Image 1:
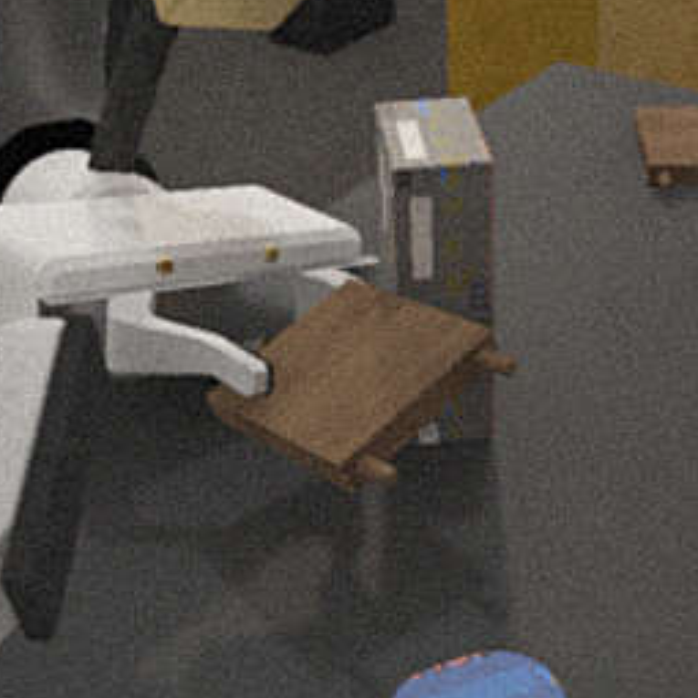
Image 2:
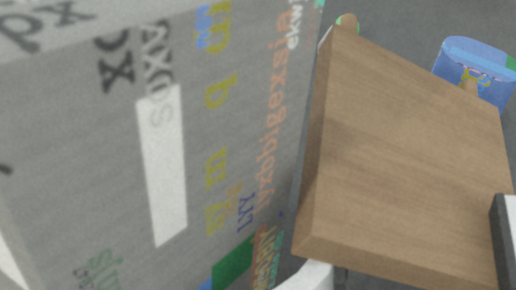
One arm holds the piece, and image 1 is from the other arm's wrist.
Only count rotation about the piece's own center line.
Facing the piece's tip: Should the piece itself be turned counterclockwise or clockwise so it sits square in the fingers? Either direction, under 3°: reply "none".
Clockwise
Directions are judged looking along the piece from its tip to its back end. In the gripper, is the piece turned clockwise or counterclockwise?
Counterclockwise
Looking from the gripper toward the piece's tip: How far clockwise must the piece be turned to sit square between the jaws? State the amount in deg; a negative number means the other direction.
-30
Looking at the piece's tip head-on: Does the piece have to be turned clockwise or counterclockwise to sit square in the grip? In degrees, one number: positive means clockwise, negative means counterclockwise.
+30
